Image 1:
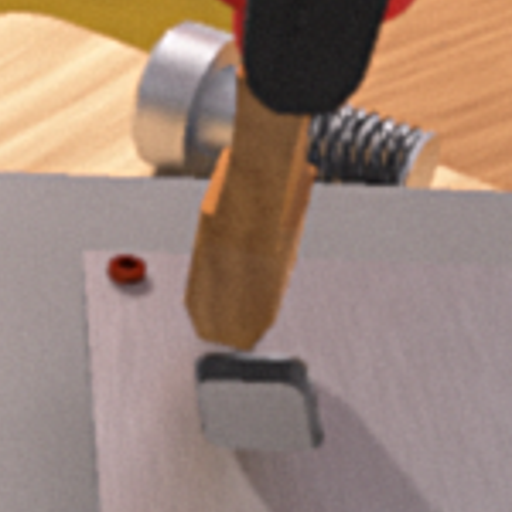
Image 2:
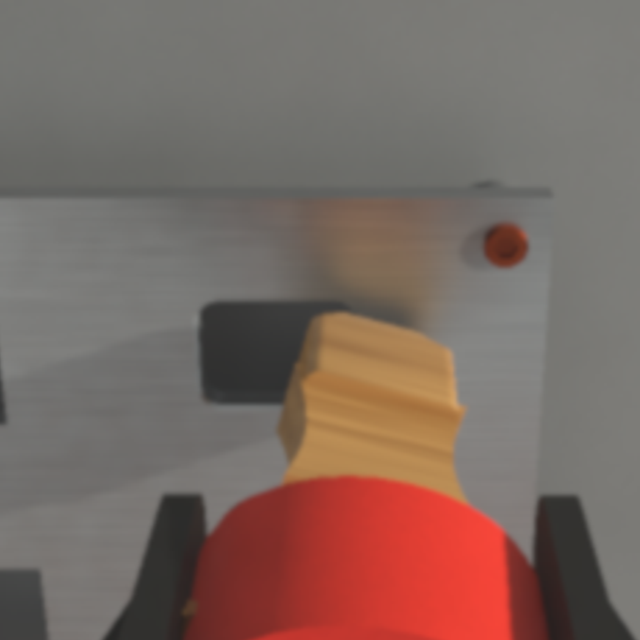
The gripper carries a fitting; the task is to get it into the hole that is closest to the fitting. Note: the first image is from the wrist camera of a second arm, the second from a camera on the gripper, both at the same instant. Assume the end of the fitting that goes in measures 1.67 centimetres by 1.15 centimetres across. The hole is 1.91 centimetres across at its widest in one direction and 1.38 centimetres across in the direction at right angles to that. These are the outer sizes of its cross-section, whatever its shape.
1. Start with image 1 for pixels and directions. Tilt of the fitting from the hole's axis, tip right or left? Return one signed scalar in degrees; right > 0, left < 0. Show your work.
Tip at (231,322)
20 mm back along its center line: (260,183)
If it were straight, that would be at (251,181)
The difference has a component of 9.5 px right
At about 8.51 px/mm, that's 9.5 / 8.51 = 1.1 mm
Its tail end leans asin(1.1 / 20) = 3° that way, so its tip points left
=> -3
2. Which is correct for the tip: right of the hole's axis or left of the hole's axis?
left
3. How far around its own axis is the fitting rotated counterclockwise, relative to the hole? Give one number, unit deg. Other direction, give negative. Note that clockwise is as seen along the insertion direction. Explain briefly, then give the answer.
Across its tip, its midline runs from (203,316) to (259,329)
Matched to the hole, that would run from (202,320) to (260,325)
So it's rolled about 16° clockwise
=> -16
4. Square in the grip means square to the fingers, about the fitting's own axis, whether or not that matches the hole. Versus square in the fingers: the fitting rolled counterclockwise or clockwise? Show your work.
Across its tip, its midline runs from (203,316) to (259,329)
Square in the fingers, that would run from (202,320) to (260,325)
So it's rolled about 16° clockwise
=> clockwise
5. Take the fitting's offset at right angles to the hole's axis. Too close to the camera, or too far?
Too far.
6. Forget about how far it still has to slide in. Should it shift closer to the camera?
Yes
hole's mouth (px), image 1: (257,400)
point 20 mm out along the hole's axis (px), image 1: (279,260)
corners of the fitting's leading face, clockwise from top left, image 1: (211,294), (267,307), (252,352), (194,338)
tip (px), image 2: (371,348)
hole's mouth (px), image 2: (276,356)
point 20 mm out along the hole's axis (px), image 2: (266,433)
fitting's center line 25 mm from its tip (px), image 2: (370,462)
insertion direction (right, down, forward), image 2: [0.00, -0.44, 0.90]
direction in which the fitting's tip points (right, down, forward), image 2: [0.01, -0.48, 0.87]
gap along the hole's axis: 3.5 mm
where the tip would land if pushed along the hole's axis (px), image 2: (370,336)
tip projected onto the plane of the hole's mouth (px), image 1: (228,345)
